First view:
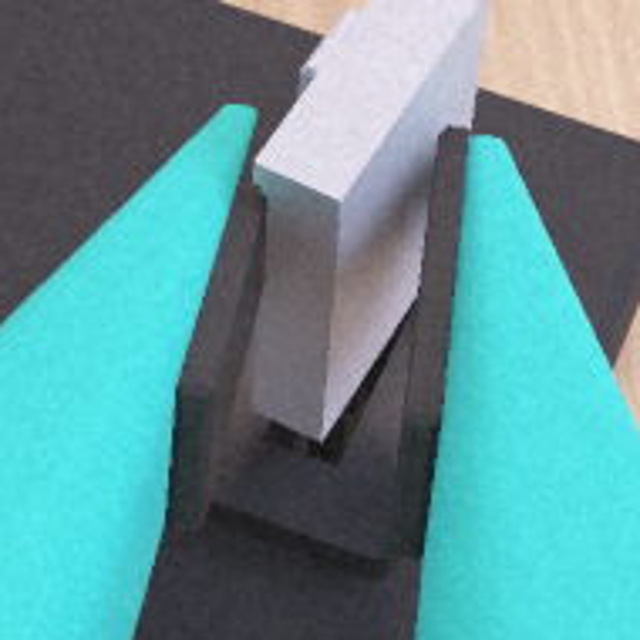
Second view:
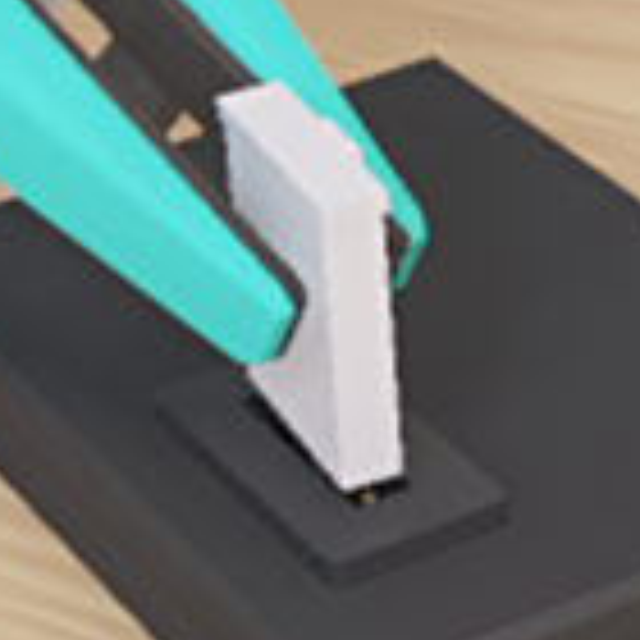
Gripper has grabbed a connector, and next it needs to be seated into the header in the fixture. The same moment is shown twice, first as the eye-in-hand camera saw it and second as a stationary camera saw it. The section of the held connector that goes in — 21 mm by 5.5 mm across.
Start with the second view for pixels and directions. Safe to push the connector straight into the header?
No. Roll the connector 7° counterclockwise, as seen from its tail end. Then push it straight in.
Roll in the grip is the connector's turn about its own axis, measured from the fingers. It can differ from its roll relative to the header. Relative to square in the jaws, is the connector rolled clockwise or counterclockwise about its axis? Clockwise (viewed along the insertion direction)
clockwise
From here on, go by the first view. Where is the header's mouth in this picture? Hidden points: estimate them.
[354, 339]
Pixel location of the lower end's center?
[356, 323]
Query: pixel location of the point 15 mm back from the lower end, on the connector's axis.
[368, 195]
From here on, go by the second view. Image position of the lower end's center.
[323, 425]
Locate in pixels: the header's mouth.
[324, 442]
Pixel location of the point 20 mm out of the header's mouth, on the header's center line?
[307, 249]
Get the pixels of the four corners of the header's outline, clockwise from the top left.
[237, 399], [292, 379], [414, 487], [357, 509]
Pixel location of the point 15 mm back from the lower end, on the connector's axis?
[311, 280]
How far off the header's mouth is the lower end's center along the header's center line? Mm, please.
1.9 mm
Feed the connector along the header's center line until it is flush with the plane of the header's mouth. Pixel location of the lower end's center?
[324, 443]
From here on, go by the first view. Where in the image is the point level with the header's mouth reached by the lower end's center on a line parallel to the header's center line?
[354, 338]
